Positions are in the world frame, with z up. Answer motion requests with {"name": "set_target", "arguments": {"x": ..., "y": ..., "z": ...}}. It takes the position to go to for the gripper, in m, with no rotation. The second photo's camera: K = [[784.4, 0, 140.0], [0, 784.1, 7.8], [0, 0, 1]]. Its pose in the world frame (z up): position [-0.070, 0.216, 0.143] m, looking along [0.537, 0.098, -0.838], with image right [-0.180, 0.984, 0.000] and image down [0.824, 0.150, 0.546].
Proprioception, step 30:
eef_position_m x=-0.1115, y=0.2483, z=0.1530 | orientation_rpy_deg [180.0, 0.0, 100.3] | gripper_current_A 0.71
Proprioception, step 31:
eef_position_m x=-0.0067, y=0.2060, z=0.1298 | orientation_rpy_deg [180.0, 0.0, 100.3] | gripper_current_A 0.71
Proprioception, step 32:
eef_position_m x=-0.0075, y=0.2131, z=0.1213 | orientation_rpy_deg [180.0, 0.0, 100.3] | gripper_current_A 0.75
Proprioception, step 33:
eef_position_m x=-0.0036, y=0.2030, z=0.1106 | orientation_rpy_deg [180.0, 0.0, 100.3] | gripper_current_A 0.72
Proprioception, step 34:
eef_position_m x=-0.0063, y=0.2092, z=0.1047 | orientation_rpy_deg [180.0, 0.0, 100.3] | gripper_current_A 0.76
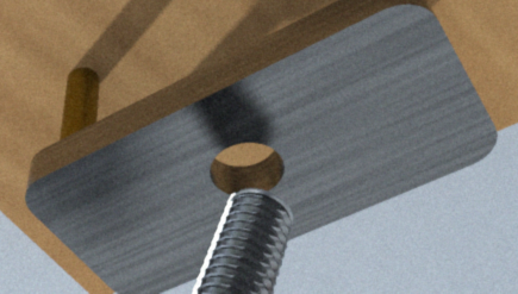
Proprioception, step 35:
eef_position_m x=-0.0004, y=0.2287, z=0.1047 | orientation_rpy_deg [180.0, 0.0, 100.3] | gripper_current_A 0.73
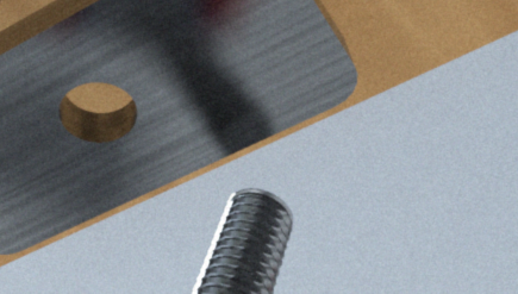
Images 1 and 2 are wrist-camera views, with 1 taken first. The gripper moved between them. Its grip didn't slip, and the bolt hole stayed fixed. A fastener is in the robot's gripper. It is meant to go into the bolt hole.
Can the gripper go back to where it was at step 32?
{"name": "set_target", "arguments": {"x": -0.0075, "y": 0.2131, "z": 0.1213}}
